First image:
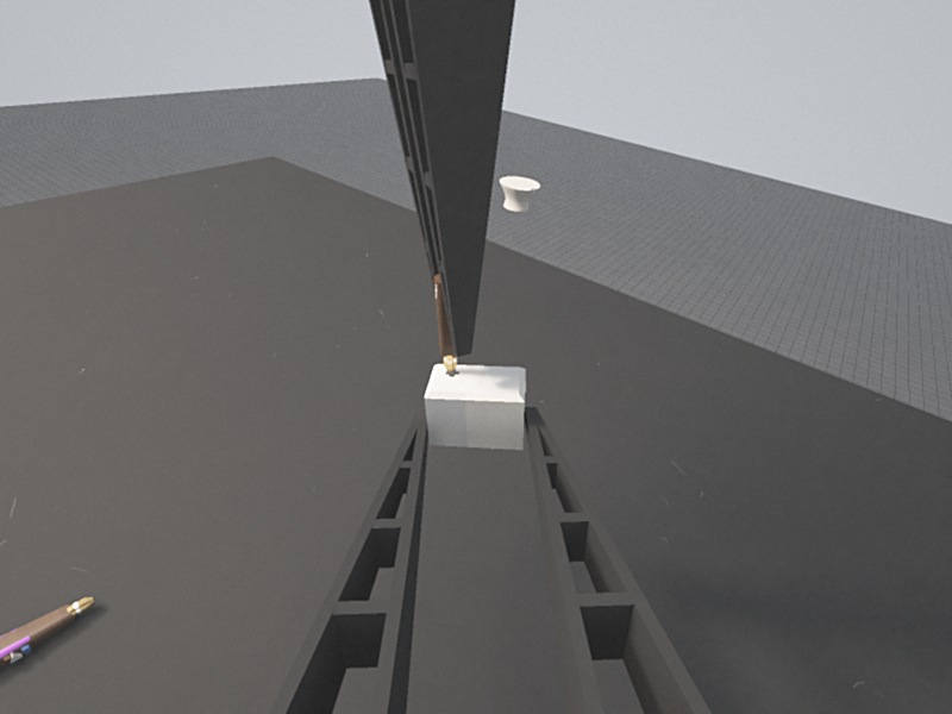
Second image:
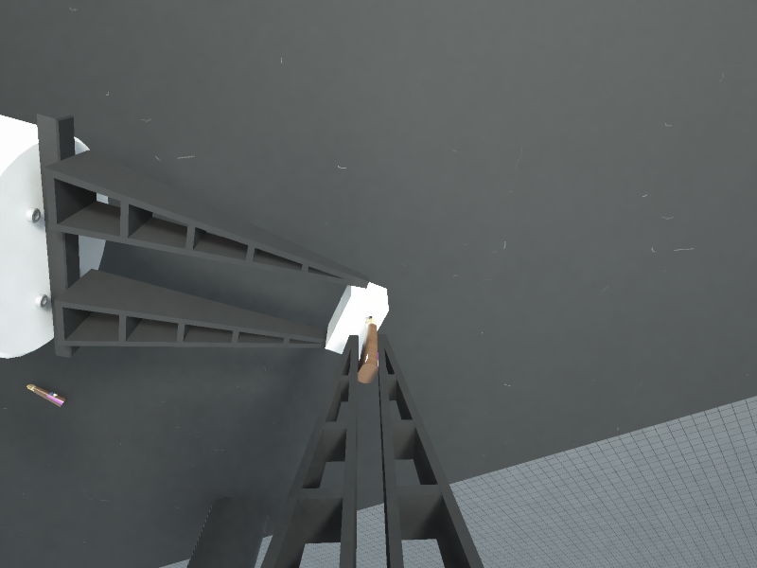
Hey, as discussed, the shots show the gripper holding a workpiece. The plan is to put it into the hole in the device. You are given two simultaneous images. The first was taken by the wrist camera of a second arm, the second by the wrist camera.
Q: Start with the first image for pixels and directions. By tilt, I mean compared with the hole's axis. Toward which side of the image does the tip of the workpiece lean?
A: Left
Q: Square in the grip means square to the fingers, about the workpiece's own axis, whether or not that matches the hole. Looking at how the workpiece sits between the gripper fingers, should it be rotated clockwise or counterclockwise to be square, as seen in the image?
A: Counterclockwise
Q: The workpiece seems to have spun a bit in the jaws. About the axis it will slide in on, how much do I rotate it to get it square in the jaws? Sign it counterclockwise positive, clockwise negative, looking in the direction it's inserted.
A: 24.3°
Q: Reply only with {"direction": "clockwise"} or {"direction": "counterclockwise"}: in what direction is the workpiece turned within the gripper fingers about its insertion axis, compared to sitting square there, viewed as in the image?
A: {"direction": "clockwise"}
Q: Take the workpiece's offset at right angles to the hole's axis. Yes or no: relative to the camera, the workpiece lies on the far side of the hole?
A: Yes
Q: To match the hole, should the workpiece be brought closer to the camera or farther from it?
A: Closer
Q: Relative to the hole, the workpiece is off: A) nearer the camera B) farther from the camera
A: B
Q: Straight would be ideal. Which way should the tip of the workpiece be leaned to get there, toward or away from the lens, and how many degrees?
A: Toward the lens, 3.1°
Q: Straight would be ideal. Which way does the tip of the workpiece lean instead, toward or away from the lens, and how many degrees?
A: Away from the lens, 3.1°
